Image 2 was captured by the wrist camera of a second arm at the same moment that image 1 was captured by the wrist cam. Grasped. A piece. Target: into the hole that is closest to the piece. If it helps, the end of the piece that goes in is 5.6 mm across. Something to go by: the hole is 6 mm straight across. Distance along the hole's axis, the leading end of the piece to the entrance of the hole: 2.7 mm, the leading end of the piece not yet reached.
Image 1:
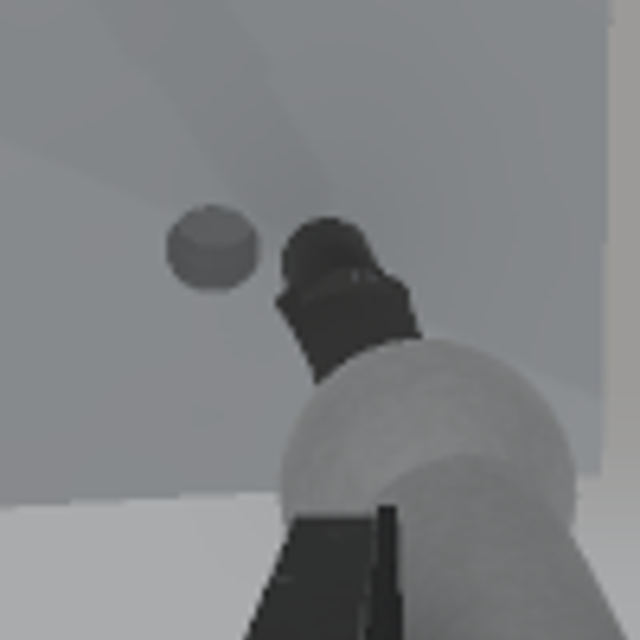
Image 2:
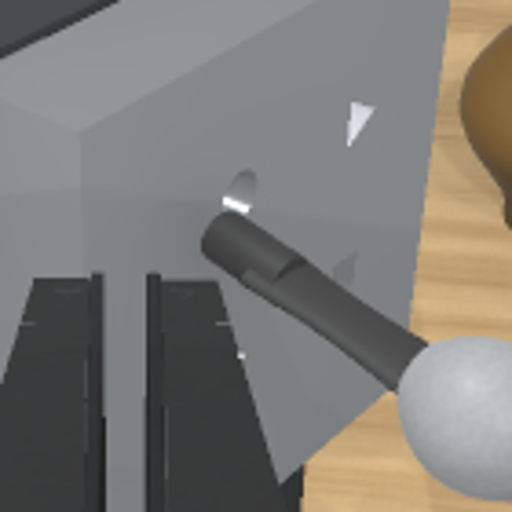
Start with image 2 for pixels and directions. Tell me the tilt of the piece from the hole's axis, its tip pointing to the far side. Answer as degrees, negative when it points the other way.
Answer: 2.7
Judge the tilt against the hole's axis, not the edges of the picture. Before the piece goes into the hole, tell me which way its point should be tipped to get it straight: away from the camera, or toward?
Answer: Toward
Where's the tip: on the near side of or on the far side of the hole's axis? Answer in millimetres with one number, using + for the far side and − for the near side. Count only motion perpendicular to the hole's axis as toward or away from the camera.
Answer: -5.5
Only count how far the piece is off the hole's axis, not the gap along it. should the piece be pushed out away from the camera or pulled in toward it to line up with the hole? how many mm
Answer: pushed out away from the camera, 5.5 mm
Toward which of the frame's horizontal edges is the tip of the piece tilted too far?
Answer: Toward the top edge
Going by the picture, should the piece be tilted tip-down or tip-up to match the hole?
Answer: tip-down
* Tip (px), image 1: (325, 260)
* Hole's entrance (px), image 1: (213, 249)
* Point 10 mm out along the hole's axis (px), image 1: (207, 320)
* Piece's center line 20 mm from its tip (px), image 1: (378, 379)
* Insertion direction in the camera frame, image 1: [-0.11, -0.56, 0.82]
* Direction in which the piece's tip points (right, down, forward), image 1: [-0.24, -0.47, 0.85]
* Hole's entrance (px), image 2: (240, 196)
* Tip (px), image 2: (220, 233)
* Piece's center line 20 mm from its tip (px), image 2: (368, 336)
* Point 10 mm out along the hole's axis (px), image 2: (319, 229)
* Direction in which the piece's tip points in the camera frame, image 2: [-0.67, -0.52, 0.52]
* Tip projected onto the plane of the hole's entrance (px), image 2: (198, 224)
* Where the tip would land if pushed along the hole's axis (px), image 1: (324, 241)
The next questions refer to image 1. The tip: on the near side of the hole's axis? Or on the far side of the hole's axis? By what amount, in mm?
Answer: 0.6 mm to the near side
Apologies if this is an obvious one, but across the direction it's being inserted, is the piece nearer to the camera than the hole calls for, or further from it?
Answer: nearer
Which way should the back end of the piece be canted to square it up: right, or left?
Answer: It should be canted left.
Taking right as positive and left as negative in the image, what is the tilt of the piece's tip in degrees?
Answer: -7.2°
